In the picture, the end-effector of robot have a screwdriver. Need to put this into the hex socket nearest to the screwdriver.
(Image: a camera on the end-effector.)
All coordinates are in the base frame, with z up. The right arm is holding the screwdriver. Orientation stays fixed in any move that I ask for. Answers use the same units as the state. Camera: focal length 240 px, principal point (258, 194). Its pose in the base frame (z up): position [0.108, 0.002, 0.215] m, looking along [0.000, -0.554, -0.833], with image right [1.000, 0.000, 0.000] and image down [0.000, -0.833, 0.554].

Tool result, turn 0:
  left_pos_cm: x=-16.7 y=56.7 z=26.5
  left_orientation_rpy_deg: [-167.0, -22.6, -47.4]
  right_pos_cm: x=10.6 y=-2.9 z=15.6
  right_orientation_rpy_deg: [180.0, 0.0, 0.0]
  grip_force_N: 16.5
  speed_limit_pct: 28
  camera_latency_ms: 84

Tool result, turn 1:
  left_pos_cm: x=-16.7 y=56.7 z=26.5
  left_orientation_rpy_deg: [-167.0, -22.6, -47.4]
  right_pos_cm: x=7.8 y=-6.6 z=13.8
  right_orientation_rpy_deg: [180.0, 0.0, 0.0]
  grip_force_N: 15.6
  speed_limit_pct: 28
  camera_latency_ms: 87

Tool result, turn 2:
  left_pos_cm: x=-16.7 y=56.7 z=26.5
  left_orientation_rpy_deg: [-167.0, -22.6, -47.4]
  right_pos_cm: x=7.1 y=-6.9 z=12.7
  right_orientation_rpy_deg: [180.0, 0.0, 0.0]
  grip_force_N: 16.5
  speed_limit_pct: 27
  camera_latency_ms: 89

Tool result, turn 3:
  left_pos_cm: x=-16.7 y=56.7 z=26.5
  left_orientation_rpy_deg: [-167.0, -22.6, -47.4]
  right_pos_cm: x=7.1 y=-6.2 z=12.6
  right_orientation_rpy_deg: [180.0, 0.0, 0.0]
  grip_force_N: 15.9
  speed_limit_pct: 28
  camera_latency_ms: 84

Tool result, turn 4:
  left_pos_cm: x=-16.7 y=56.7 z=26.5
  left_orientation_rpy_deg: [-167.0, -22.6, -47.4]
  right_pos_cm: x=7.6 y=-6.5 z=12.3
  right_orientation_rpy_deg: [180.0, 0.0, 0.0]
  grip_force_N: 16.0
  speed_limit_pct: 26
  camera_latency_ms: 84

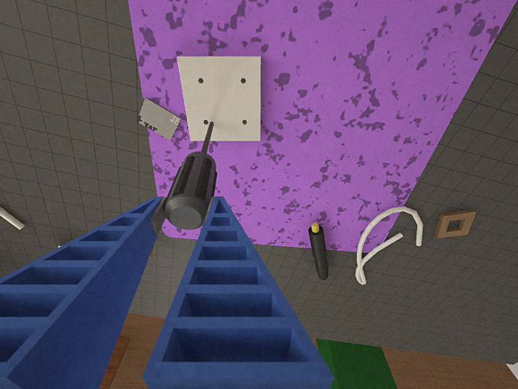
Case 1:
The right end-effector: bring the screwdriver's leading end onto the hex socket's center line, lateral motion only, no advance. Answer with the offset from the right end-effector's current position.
x=-0.5 y=0.1 z=0.0
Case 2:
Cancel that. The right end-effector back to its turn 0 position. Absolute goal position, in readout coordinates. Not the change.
x=10.6 y=-2.9 z=15.6
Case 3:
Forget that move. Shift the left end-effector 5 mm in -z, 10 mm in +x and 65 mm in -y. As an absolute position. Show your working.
Now at x=-16.7 y=56.7 z=26.5
Move by x=1.0 y=-6.5 z=-0.5
x: -16.7 + 1.0 = -15.7
y: 56.7 - 6.5 = 50.2
z: 26.5 - 0.5 = 26.0
Answer: x=-15.7 y=50.2 z=26.0
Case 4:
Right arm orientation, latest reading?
[180.0, 0.0, 0.0]
